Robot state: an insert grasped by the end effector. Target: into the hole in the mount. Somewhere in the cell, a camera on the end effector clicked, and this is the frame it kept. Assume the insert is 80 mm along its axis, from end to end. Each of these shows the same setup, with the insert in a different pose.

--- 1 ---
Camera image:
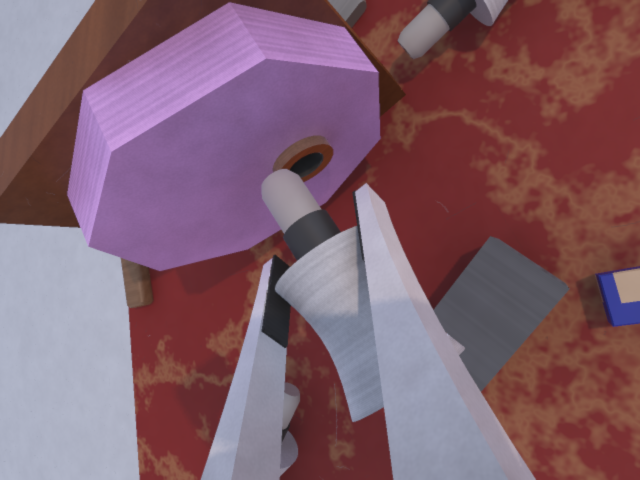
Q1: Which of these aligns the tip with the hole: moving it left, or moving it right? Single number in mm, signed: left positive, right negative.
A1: -12.5
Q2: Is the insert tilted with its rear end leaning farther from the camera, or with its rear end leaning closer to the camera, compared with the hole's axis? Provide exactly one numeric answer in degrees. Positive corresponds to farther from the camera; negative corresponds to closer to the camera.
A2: 0
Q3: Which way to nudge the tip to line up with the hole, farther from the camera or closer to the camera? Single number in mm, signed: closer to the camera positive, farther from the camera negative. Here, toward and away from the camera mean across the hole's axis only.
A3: -23.5
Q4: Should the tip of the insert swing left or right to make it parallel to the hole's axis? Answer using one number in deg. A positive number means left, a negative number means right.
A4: -2
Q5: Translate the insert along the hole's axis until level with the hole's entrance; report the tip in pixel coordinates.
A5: [262, 158]
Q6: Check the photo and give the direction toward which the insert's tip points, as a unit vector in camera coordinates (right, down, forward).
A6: [-0.52, -0.80, 0.29]
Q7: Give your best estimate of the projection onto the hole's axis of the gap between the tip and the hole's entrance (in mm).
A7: 10.0 mm

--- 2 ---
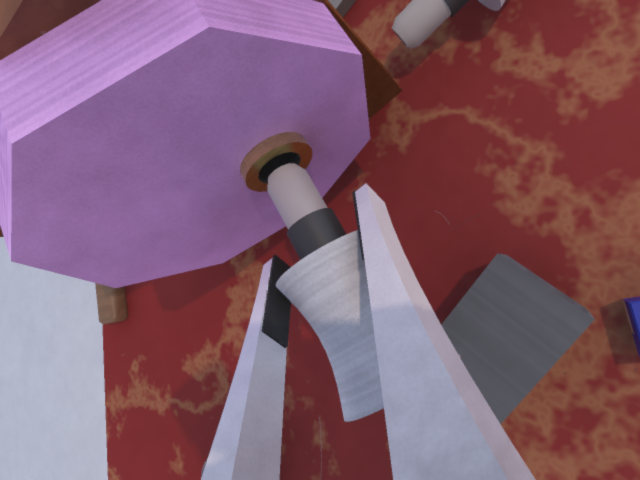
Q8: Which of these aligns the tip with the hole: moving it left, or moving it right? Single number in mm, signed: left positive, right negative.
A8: 0.0
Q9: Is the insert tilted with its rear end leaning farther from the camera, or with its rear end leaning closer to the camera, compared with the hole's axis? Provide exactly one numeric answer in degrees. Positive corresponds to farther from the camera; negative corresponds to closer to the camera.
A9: 4
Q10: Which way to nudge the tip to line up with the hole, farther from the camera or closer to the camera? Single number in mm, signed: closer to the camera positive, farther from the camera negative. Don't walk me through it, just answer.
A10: 0.0
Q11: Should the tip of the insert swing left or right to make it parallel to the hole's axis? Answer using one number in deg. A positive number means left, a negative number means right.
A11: 1
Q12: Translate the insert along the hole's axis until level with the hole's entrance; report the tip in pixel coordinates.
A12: [279, 168]
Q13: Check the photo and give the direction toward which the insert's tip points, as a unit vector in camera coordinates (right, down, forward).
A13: [-0.47, -0.84, 0.25]
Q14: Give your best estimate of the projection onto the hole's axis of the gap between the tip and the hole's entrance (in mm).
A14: 2.4 mm

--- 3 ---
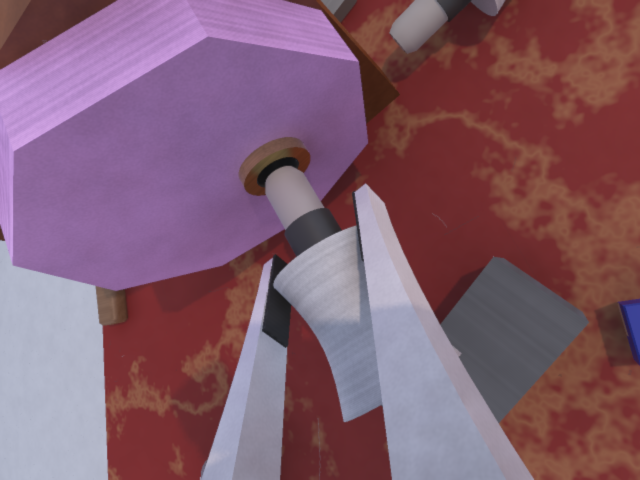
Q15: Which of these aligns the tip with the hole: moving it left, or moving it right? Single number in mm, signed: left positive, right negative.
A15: 0.0
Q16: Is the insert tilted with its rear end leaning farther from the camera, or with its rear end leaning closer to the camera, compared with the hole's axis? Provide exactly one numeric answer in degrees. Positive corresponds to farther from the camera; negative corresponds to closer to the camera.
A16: 0
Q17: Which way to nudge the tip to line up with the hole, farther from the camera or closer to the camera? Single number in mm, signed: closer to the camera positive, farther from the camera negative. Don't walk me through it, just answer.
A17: 0.0
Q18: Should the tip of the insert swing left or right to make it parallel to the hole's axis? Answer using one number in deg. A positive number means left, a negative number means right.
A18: 0
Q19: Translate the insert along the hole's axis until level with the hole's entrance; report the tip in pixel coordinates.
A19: [278, 172]
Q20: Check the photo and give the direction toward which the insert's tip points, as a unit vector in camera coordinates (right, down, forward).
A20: [-0.48, -0.82, 0.31]
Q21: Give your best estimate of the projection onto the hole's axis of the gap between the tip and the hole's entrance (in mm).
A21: 1.8 mm

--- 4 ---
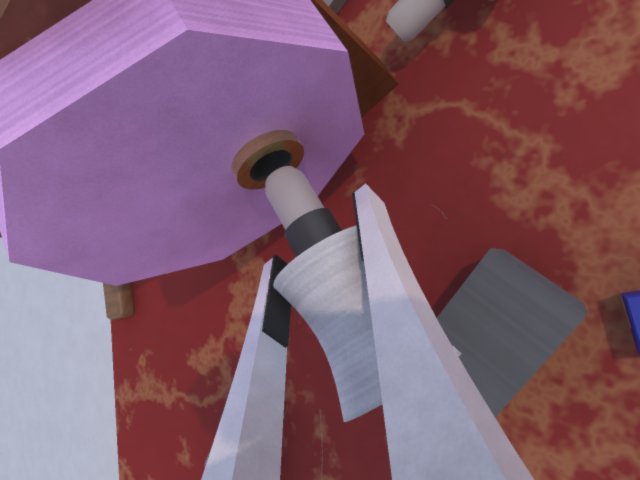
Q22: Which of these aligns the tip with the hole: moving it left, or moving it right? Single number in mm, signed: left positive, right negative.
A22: 0.9
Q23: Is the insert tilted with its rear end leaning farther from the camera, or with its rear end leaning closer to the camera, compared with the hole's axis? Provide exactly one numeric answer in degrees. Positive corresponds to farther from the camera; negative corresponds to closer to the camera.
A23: 0
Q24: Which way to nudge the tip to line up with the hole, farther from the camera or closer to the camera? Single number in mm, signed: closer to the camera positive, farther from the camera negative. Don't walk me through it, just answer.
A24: 1.7
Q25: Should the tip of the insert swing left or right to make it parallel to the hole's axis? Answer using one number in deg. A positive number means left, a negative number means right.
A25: 0
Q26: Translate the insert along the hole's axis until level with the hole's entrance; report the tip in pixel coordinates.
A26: [274, 167]
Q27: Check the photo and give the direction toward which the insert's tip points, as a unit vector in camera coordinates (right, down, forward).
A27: [-0.48, -0.82, 0.31]
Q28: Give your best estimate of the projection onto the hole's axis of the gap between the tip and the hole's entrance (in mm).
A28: 4.5 mm

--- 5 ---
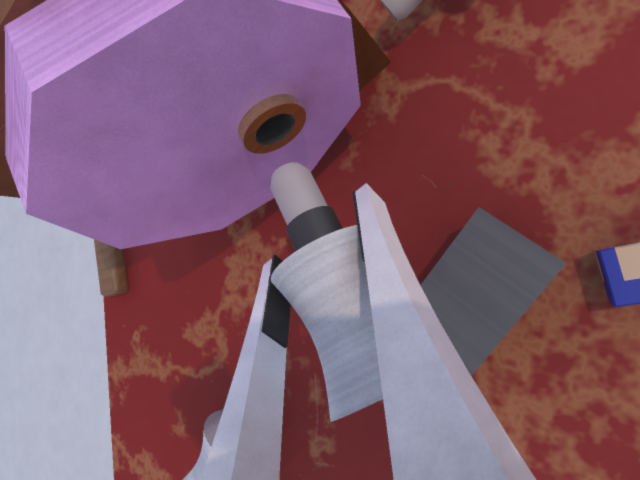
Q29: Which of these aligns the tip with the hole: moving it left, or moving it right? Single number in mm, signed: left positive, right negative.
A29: -4.6
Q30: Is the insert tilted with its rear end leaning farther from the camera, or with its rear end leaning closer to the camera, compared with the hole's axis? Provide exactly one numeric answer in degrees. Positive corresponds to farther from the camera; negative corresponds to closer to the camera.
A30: -3
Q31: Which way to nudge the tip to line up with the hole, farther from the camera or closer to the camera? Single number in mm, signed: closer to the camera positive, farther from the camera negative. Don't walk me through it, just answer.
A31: -3.0
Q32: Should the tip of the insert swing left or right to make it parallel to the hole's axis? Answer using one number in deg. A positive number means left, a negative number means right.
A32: 5
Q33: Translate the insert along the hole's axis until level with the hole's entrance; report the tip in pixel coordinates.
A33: [262, 132]
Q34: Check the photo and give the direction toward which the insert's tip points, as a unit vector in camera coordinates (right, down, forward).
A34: [-0.41, -0.85, 0.34]
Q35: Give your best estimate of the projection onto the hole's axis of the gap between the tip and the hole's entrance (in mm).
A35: 18.9 mm
